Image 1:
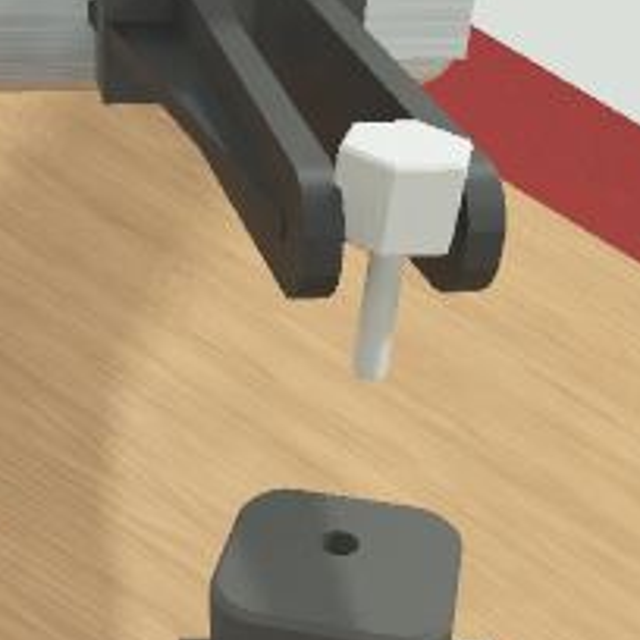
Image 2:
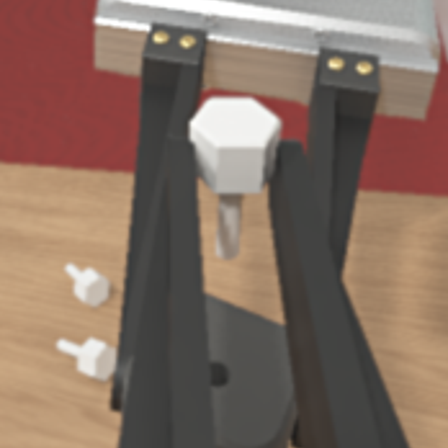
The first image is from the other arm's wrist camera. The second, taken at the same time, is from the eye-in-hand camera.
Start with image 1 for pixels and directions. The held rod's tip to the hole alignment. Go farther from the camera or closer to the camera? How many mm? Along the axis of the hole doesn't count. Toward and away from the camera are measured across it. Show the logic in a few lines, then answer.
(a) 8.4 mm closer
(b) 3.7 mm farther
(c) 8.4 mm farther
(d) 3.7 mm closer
Image 1: tip at (367, 372), hole at (339, 542)
Image 2: tip at (227, 252), hole at (216, 374)
Let g be the gap along the axis, d the offset away from image 1's camera, and s the offset to the right in image 1
s ≈ 2.0 mm
In image 1 it looks 20.6 mm out along the axis: 0.8 g + 0.6 d = 20.6
In image 2 it looks 20.0 mm out along the axis: 0.59 g - 0.8 d + 0.1 s = 20.0
Solving: g = 28.5 mm, d = -3.7 mm
=> b
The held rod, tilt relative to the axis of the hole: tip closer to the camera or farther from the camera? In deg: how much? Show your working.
If it were straight, the held rod would be seen about 62° from end-on
It's seen about 59° from end-on
Its tail end leans 62 - 59 = 3° closer to the camera, so its tip points farther from the camera
=> 3° farther
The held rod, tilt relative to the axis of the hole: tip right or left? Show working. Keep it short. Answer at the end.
Tip at (367, 372)
20 mm back along its center line: (394, 219)
If it were straight, that would be at (380, 213)
The difference has a component of 13.8 px right
At about 9.16 px/mm, that's 13.8 / 9.16 = 1.5 mm
Its tail end leans asin(1.5 / 20) = 4° that way, so its tip points left
=> left
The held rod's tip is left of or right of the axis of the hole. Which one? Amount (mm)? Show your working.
Tip at (367, 372), hole at (339, 542)
Gap along the axis ≈ 28.6 mm
Pushed straight in, it lands at (352, 560)
Its miss has a component of 14.9 px right
Scale that way ≈ 7.48 px/mm
Offset = 14.9 / 7.48 = 2.0 mm
=> 2.0 mm right
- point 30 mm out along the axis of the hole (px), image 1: (353, 347)
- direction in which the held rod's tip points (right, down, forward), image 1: [-0.06, 0.82, 0.57]
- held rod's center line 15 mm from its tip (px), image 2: (231, 186)
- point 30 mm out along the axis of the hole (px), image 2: (233, 265)
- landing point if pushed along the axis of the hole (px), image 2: (211, 355)
